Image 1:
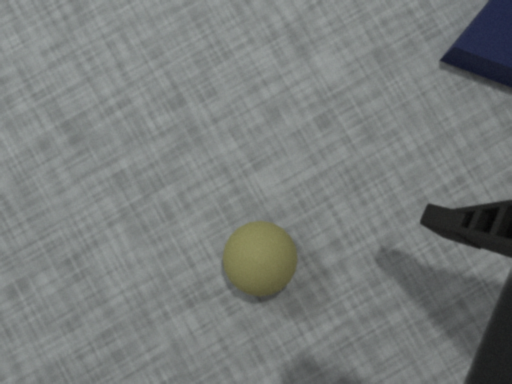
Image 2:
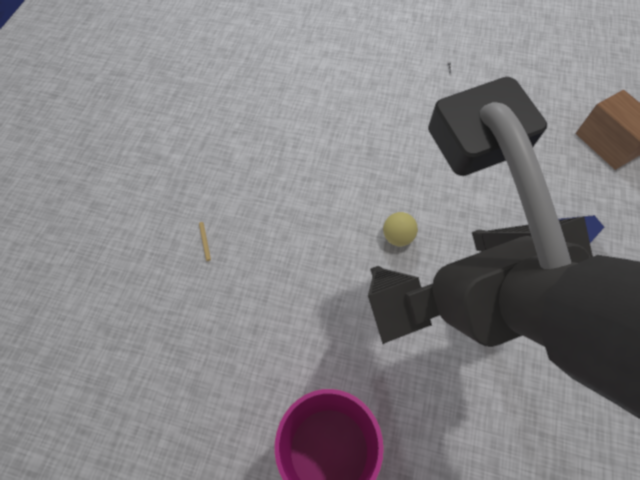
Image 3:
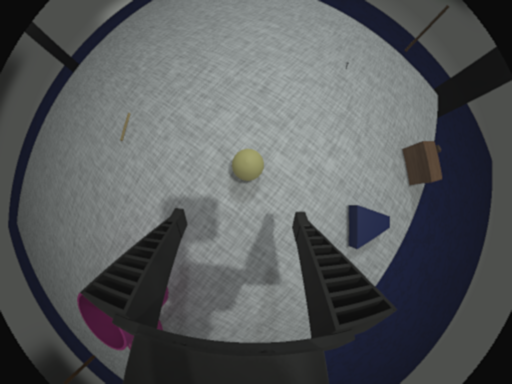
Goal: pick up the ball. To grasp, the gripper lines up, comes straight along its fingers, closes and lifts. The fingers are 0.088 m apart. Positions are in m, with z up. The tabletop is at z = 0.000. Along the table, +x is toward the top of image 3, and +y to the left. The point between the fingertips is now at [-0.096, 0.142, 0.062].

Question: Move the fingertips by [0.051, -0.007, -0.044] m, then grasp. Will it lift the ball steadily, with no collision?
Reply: Yes.

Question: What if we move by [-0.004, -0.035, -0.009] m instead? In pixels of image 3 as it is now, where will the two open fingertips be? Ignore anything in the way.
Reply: [228, 221] and [327, 222]

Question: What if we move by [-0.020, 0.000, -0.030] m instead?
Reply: [197, 234] and [285, 236]

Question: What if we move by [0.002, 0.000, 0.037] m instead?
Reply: [165, 218] and [307, 222]

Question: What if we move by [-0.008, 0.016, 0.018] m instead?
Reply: [158, 228] and [276, 234]
